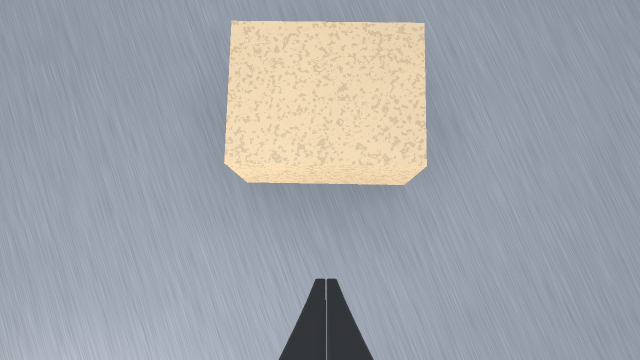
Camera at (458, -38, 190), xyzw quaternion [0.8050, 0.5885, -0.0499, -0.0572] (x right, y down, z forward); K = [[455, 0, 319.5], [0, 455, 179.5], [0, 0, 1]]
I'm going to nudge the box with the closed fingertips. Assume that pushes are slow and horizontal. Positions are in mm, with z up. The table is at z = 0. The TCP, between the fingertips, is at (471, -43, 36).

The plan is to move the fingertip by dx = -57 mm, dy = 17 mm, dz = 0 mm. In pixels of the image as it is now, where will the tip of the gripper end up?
(323, 115)

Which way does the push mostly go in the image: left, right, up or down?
up

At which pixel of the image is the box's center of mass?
(326, 111)

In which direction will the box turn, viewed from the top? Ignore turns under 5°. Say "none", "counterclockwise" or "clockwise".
none

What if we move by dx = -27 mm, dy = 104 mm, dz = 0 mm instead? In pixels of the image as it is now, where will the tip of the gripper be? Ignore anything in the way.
(589, 122)

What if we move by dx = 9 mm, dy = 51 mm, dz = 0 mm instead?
(481, 268)

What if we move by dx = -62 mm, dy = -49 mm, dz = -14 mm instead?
(153, 166)

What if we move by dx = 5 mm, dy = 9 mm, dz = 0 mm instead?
(358, 297)
